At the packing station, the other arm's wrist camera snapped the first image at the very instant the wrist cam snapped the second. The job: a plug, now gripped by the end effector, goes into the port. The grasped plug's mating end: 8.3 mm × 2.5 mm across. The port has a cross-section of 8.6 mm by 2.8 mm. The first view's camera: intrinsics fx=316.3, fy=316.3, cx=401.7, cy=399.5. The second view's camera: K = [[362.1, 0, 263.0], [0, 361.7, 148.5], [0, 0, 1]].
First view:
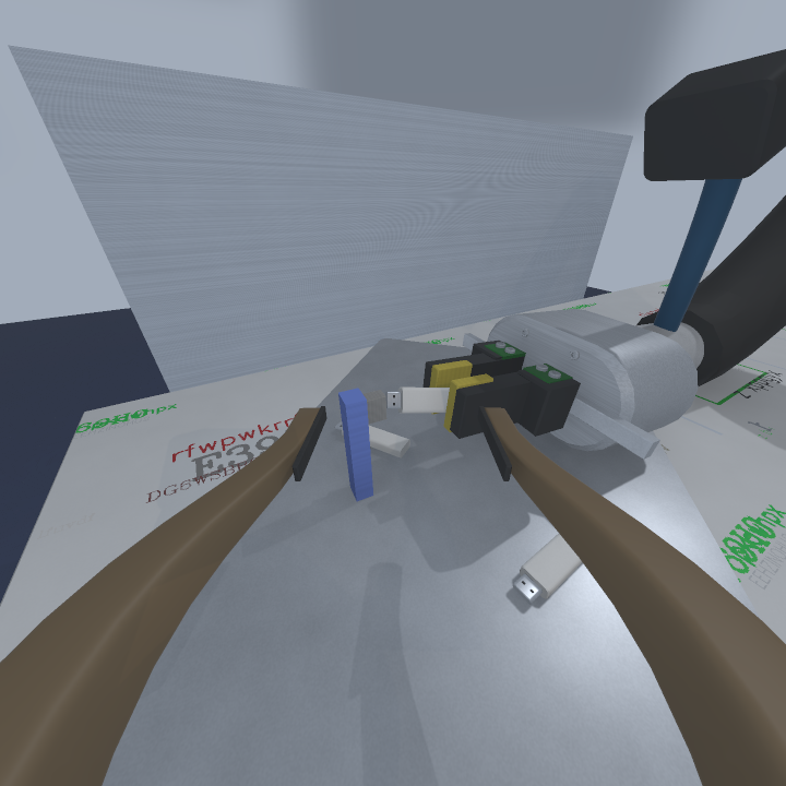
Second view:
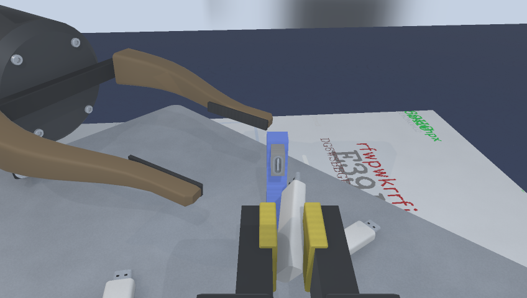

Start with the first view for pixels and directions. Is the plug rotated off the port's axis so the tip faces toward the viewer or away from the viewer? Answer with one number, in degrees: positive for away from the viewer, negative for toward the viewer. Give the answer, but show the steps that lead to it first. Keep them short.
Tip at [386, 400]
30 mm back along its center line: [442, 400]
If it were straight, that would be at [441, 386]
The difference has a component of 0.8 px away from the viewer
At about 0.96 px/mm, that's 0.8 / 0.96 = 0.8 mm
Its rear end leans asin(0.8 / 30) = 2° that way, so its tip points toward the viewer
Answer: -2

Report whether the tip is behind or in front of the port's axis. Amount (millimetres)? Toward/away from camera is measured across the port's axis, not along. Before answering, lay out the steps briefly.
The first view: tip at [386, 400], port at [383, 404]
The second view: tip at [294, 176], port at [278, 165]
Let g be the gap along the axis, d the offset away from the first view's camera, and s the offset downward in the first view
s ≈ -1.6 mm
In the first view it looks 1.7 mm out along the axis: 0.95 g - 0.3 d = 1.7
In the second view it looks 7.1 mm across the axis (right is positive): 0.77 d - 0.64 s = 7.1
Solving: g = 4.3 mm, d = 7.9 mm
Answer: 7.9 mm behind

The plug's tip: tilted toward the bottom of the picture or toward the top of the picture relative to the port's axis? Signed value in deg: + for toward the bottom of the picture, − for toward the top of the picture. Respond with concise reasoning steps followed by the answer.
Tip at [386, 400]
30 mm back along its center line: [442, 400]
If it were straight, that would be at [441, 386]
The difference has a component of 13.9 px toward the bottom of the picture
At about 2.0 px/mm, that's 13.9 / 2.0 = 7.0 mm
Its rear end leans asin(7.0 / 30) = 13° that way, so its tip points toward the top of the picture
Answer: -13

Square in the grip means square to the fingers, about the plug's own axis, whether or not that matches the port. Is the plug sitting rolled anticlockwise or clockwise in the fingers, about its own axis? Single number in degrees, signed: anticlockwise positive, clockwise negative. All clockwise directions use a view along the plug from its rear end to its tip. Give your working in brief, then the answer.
Across its tip, its midline runs from [386, 409] to [386, 391]
Square in the fingers, that would run from [384, 407] to [387, 392]
So it's rolled about 29° clockwise
Answer: -29

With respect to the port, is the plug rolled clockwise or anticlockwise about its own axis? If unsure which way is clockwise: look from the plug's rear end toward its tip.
Clockwise
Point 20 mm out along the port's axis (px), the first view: [423, 394]
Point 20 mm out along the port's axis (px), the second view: [279, 192]
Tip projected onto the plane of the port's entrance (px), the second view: [293, 171]
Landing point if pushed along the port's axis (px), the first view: [377, 402]

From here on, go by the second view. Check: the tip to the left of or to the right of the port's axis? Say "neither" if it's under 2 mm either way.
Right

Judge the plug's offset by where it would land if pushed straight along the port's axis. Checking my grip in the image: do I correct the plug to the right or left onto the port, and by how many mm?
Left, 7.0 mm

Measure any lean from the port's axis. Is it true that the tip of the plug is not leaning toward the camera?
No

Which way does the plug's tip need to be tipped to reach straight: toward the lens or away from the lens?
Away from the lens, by 11°.
